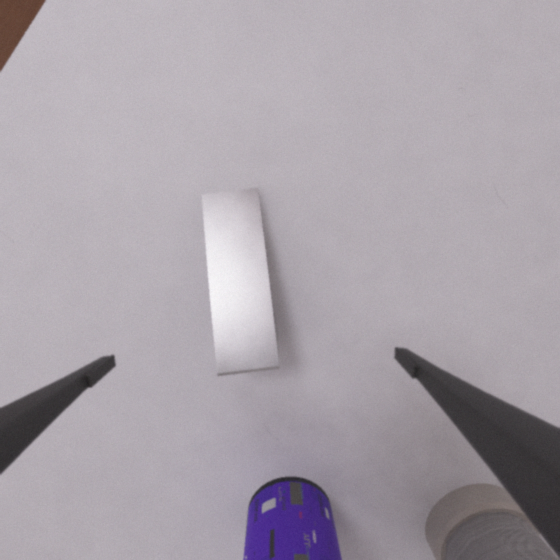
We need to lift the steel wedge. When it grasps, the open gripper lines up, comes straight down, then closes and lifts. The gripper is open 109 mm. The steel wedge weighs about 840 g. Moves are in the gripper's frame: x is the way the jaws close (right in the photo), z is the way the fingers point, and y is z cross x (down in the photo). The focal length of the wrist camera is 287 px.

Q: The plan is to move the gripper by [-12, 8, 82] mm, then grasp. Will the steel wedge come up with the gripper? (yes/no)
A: yes

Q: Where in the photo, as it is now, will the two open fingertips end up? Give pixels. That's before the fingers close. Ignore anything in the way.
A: [165, 315] and [326, 311]
